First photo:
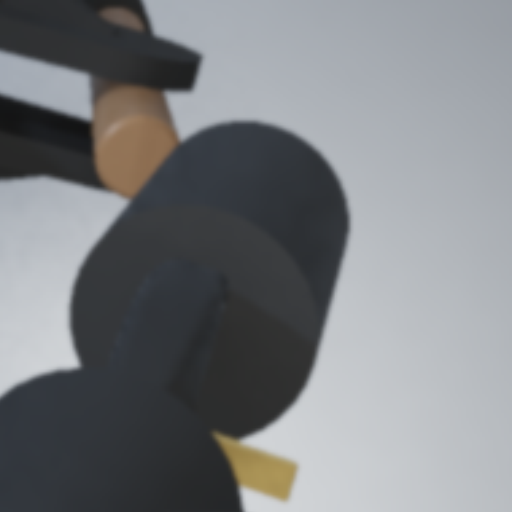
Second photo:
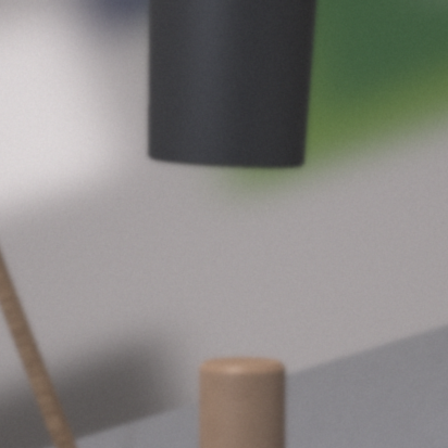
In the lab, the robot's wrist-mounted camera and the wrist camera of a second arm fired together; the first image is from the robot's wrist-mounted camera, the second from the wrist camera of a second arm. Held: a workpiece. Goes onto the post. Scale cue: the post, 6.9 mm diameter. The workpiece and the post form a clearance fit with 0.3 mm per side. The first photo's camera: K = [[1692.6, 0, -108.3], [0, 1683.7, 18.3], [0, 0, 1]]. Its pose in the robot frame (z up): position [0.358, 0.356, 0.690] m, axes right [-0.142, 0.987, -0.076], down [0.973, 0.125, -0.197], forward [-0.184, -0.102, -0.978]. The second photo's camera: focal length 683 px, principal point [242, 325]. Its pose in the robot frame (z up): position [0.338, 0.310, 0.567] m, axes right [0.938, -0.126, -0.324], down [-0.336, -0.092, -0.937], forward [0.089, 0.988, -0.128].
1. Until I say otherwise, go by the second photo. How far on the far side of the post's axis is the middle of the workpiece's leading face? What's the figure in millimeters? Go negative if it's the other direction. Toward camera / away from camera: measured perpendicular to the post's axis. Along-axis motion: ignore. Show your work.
The second photo: leading end at [226, 162], post at [242, 361]
The first photo: leading end at [247, 216], post at [140, 159]
Let g be the gap along the axis, d the offset away from the second photo's camera, and s the offset to the right in the second photo
s ≈ -1.3 mm
In the second photo it looks 17.1 mm out along the axis: 0.99 g + 0.13 d = 17.1
In the first photo it looks 6.3 mm across the axis (right is positive): 0.91 d - 0.42 s = 6.3
Solving: g = 16.4 mm, d = 6.3 mm
=> +6.3

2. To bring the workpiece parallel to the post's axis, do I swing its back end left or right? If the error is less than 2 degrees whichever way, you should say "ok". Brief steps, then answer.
Leading end at [226, 162]
10 mm back along its center line: [231, 37]
If it were straight, that would be at [226, 42]
The difference has a component of 5.9 px right
At about 12.04 px/mm, that's 5.9 / 12.04 = 0.5 mm
Its back end leans asin(0.5 / 10) = 3° that way, so its leading end points left
=> Left

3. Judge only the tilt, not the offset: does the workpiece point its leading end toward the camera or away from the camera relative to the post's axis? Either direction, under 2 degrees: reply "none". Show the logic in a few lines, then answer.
If it were straight, the workpiece would be seen about 99° from end-on
It's seen about 87° from end-on
Its back end leans 99 - 87 = 12° toward the camera, so its leading end points away from the camera
=> Away
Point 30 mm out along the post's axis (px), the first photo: [162, 268]
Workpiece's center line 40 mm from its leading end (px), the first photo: [139, 426]
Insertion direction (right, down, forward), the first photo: [0.10, -0.14, 0.99]
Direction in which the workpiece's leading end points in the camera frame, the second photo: [-0.05, 0.96, 0.29]
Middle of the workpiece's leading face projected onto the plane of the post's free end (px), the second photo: [226, 352]
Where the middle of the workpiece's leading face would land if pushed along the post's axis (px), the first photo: [224, 163]

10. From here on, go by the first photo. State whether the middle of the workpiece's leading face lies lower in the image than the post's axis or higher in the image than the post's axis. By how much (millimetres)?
Lower, 0.1 mm
